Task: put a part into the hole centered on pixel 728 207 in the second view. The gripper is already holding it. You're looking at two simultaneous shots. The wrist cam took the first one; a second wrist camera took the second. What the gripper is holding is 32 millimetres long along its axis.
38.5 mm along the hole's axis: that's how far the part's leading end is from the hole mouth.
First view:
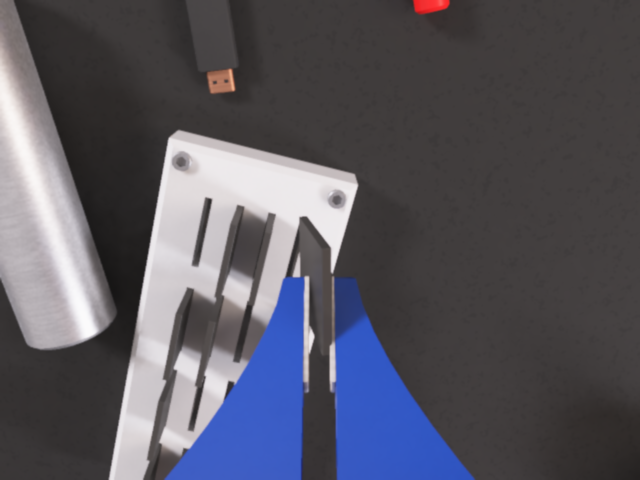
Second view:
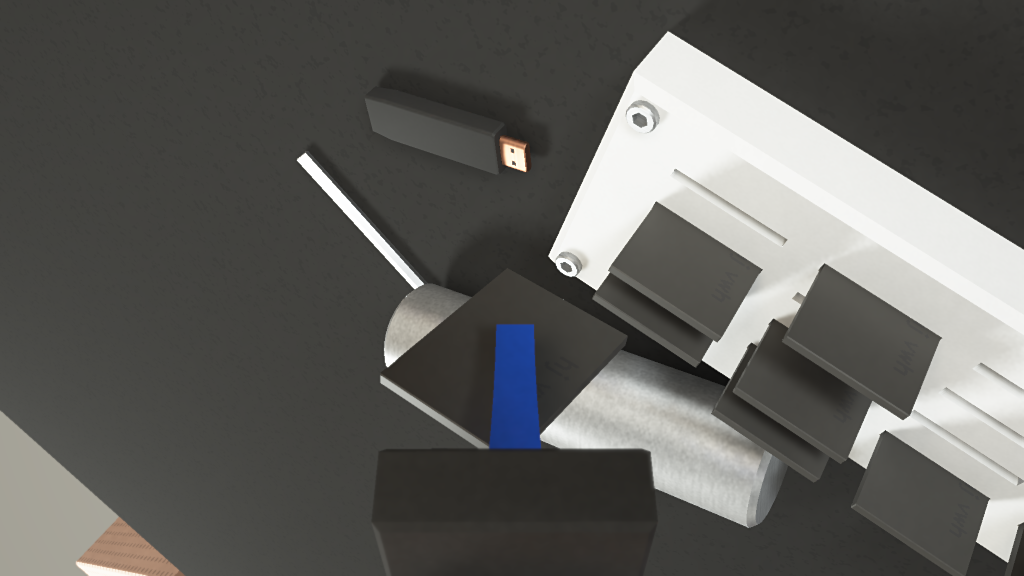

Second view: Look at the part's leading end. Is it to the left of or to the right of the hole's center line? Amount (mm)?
13.6 mm left

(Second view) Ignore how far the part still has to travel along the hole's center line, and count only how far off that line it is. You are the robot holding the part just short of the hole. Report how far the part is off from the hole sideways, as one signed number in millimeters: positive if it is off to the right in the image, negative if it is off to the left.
-13.6 mm

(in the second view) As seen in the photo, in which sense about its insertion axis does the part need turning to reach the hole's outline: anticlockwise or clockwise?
clockwise

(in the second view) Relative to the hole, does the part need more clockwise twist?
Yes.

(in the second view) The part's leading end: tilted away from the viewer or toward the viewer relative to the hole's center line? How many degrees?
7.6° away

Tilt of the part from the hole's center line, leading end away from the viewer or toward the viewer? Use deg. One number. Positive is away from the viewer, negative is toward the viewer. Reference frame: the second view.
+7.6

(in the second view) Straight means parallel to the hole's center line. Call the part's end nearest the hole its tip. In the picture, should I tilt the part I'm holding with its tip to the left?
Yes

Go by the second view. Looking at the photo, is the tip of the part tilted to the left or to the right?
To the right.

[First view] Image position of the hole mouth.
(294, 254)

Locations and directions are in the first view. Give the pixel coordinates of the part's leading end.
(303, 260)

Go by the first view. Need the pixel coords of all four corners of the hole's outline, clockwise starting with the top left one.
(299, 219), (307, 221), (289, 288), (282, 286)

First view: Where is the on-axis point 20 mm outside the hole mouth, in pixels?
(293, 279)

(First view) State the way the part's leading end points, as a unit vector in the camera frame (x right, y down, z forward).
[-0.18, -0.25, 0.95]

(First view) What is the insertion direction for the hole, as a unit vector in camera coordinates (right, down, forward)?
[-0.02, -0.34, 0.94]

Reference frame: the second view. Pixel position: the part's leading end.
(565, 304)

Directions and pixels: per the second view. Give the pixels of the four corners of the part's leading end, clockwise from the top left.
(508, 267), (628, 335), (626, 344), (506, 276)

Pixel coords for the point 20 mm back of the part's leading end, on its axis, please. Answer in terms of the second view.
(492, 372)

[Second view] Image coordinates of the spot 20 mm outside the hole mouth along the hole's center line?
(682, 277)

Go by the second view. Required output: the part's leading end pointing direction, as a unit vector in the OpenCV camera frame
[0.59, -0.50, 0.63]

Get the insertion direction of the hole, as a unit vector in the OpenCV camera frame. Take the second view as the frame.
[0.52, -0.65, 0.55]

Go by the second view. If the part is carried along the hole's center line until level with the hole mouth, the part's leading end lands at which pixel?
(666, 168)

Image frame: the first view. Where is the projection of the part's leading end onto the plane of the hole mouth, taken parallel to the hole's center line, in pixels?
(304, 216)
